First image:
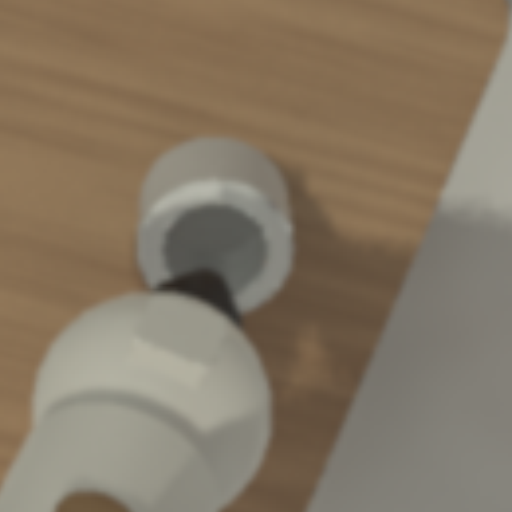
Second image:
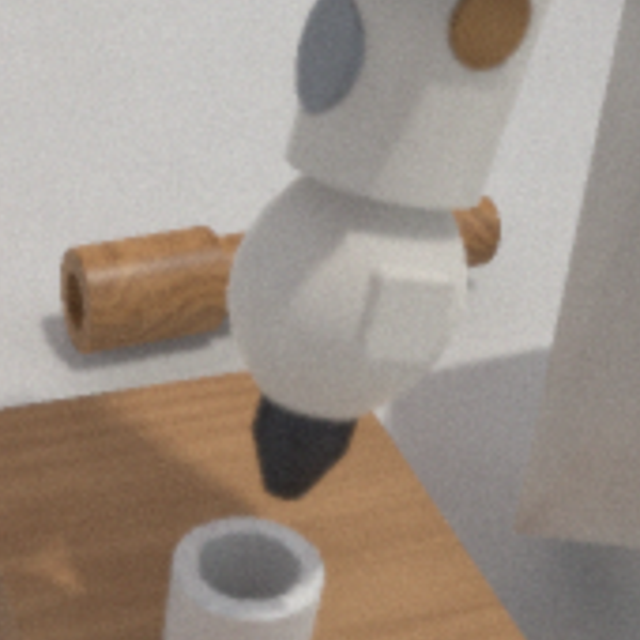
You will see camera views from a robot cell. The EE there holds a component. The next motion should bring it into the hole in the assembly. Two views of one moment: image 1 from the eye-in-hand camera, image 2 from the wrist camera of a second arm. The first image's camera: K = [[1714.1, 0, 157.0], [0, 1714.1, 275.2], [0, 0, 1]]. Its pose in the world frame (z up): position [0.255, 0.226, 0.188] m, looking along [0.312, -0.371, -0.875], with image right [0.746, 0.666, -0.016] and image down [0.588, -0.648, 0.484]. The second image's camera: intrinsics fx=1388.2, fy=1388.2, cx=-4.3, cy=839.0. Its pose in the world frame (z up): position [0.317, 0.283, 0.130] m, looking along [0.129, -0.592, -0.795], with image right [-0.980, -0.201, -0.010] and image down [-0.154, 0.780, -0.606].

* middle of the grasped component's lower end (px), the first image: (208, 285)
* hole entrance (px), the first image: (215, 251)
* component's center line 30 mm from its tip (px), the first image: (120, 481)
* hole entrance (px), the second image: (248, 564)
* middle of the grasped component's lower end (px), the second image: (282, 491)
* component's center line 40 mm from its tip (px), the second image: (419, 54)
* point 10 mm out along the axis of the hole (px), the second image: (261, 490)
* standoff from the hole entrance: 11.0 mm
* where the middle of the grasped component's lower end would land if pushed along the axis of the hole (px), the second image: (267, 573)
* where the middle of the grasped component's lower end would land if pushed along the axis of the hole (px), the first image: (207, 234)
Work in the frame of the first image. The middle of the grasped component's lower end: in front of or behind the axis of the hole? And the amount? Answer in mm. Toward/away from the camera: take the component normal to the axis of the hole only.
in front, 2.2 mm
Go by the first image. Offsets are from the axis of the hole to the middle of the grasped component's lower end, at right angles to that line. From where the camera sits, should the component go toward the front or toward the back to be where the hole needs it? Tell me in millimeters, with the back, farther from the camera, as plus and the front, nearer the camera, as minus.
+2.2 mm
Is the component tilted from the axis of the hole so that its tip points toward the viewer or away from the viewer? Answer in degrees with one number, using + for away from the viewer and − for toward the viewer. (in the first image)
-6
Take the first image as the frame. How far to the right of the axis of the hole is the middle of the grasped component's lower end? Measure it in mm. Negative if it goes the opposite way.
-0.8
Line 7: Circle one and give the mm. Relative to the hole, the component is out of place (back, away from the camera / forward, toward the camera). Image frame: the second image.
Forward, toward the camera, 0.9 mm
